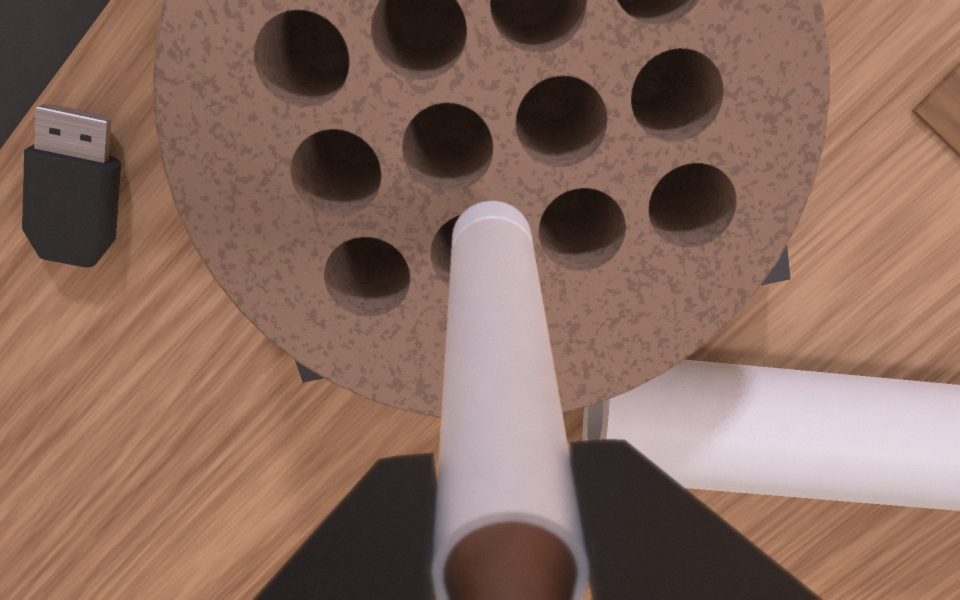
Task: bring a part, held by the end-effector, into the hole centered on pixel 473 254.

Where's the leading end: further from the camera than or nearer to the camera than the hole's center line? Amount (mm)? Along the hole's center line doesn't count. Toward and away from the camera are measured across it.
5.8 mm nearer

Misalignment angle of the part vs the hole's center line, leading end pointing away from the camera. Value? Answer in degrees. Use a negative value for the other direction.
0
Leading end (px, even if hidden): (491, 236)
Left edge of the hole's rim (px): (430, 256)
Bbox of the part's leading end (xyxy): [459, 205, 524, 266]
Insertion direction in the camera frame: [-0.02, -0.40, 0.92]
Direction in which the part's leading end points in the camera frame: [-0.01, -0.41, 0.91]
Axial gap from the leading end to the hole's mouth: 8.4 mm
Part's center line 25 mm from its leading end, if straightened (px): (497, 302)
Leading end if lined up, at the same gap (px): (474, 273)
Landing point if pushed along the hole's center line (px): (490, 218)
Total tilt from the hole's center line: 1 degree
